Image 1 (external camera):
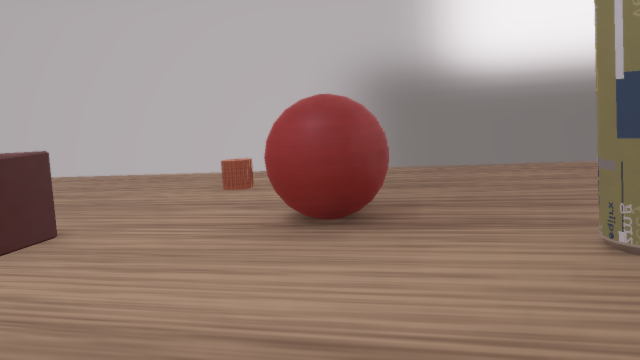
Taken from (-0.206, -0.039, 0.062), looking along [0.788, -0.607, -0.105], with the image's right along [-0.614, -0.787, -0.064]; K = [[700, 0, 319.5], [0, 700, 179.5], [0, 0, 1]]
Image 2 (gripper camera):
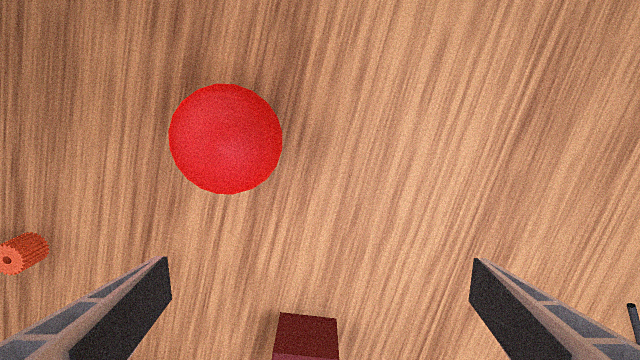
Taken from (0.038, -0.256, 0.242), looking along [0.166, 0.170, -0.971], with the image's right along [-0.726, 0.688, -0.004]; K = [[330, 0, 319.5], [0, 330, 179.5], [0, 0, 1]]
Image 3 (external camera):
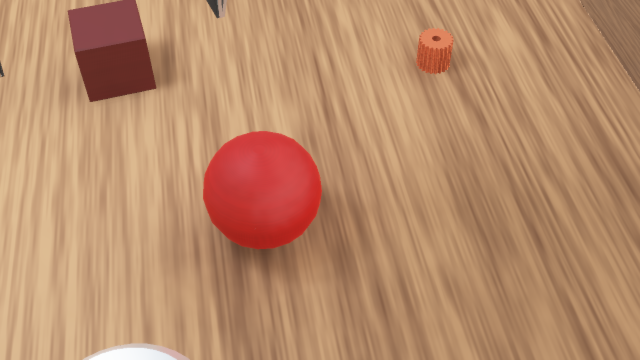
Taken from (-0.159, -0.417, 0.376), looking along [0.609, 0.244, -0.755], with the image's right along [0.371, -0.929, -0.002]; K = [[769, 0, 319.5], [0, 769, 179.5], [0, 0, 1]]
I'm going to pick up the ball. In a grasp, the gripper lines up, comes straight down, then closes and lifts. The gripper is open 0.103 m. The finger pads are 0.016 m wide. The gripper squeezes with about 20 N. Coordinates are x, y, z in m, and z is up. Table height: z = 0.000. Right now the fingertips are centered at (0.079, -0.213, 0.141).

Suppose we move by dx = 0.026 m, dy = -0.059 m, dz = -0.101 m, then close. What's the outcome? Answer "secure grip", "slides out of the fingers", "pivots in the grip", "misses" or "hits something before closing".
secure grip
